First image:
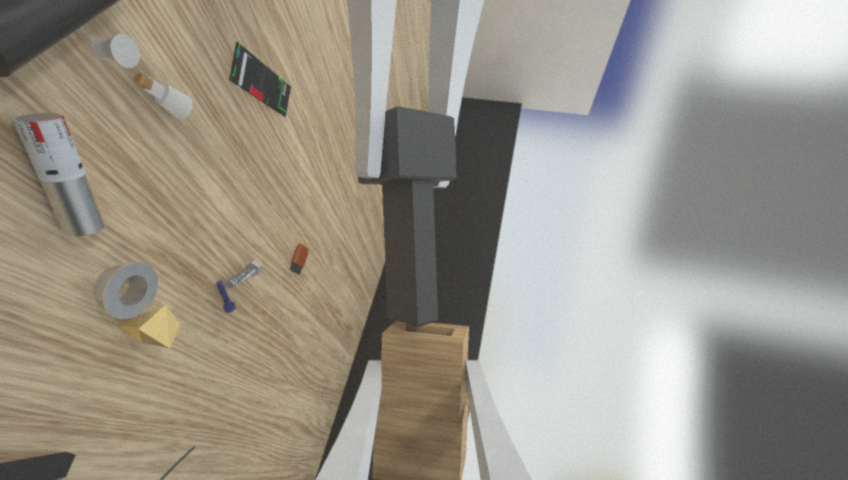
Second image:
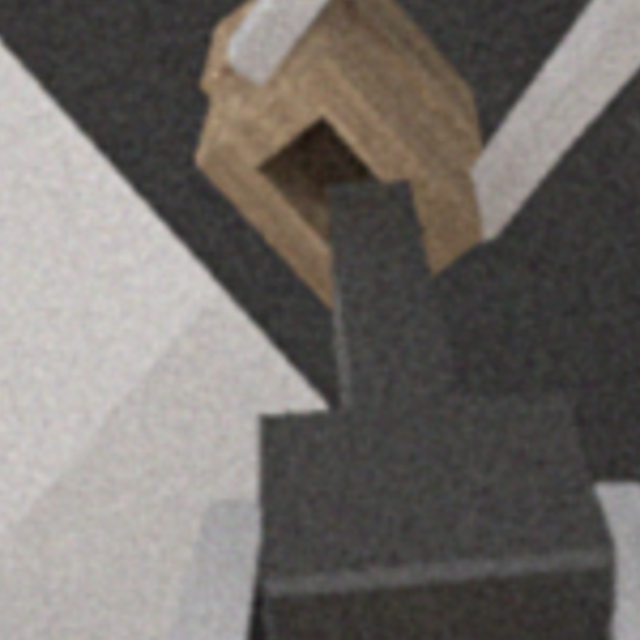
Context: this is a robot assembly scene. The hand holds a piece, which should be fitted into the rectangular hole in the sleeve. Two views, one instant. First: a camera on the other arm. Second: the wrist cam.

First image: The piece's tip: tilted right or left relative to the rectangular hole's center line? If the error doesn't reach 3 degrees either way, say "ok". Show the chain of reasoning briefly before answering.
Tip at (412, 320)
50 mm back along its center line: (407, 205)
If it were straight, that would be at (417, 205)
The difference has a component of 9.4 px left
At about 2.33 px/mm, that's 9.4 / 2.33 = 4.0 mm
Its rear end leans asin(4.0 / 50) = 5° that way, so its tip points right
Answer: Right
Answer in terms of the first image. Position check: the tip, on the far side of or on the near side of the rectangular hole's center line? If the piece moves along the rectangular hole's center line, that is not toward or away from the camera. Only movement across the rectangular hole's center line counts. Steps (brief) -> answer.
The first image: tip at (412, 320), rectangular hole at (427, 329)
The second image: tip at (371, 251), rectangular hole at (341, 199)
Let g be the gap along the axis, d the offset away from the first image's camera, and s the offset to the right in the first image
s ≈ -6.9 mm
In the first image it looks 3.7 mm out along the axis: 0.96 g + 0.28 d + 0.01 s = 3.7
In the second image it looks 6.8 mm out along the axis: 0.39 g + 0.74 d - 0.55 s = 6.8
Solving: g = 3.2 mm, d = 2.4 mm
Answer: Far side
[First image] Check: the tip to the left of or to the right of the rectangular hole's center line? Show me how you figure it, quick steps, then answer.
Tip at (412, 320), rectangular hole at (427, 329)
Gap along the axis ≈ 3.2 mm
Pushed straight in, it lands at (411, 327)
Its miss has a component of 15.9 px left
Scale that way ≈ 2.3 px/mm
Offset = 15.9 / 2.3 = 6.9 mm
Answer: Left
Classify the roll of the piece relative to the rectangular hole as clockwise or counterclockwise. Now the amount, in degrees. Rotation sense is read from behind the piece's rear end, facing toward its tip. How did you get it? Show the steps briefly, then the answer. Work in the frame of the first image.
Across its tip, its midline runs from (403, 322) to (420, 318)
Matched to the rectangular hole, that would run from (409, 323) to (414, 317)
So it's rolled about 37° clockwise
Answer: 37 degrees clockwise
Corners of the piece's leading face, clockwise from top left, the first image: (390, 318), (406, 314), (435, 322), (418, 326)
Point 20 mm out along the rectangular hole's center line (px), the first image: (429, 283)
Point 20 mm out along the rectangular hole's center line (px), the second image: (340, 263)
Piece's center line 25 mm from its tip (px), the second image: (386, 347)
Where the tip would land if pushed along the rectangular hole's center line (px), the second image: (370, 241)
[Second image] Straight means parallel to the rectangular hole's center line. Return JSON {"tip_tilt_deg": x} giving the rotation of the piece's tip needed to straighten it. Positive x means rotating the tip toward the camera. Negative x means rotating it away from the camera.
{"tip_tilt_deg": -3}
